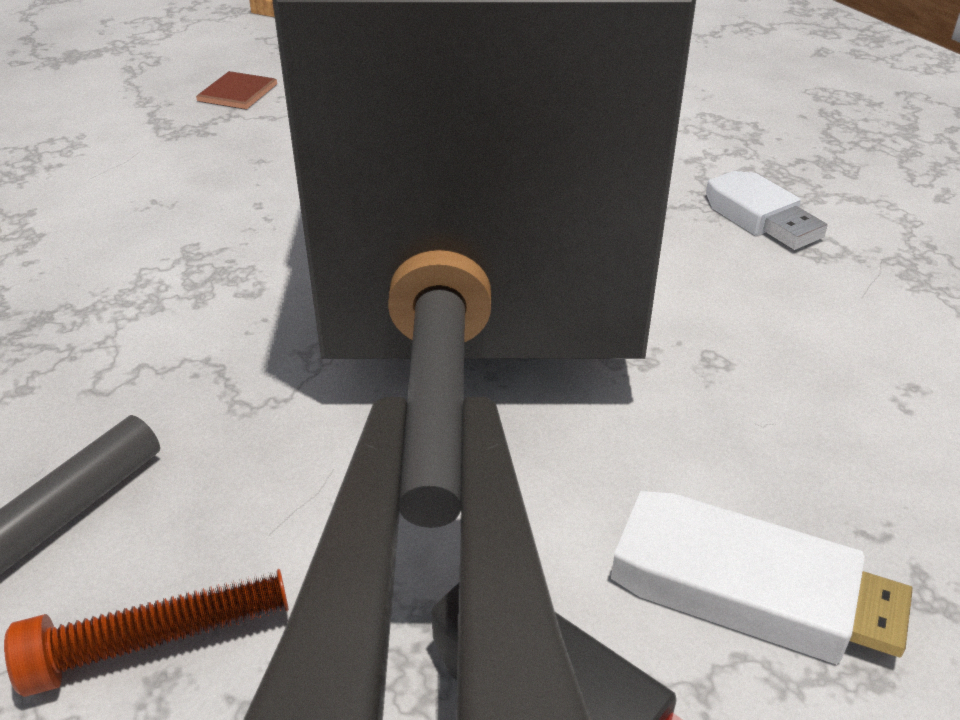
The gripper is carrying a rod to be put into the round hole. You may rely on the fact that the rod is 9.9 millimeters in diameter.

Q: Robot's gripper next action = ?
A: It's lined up and straight, so slide it straight in.
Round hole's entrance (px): [439, 307]
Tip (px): [440, 310]
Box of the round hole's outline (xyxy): [412, 285, 466, 328]
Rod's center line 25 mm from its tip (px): [435, 394]
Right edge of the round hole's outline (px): [466, 308]
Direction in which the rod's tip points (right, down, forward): [0.00, -0.64, 0.77]
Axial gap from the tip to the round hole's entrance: 1.4 mm
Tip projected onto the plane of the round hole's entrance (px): [440, 306]
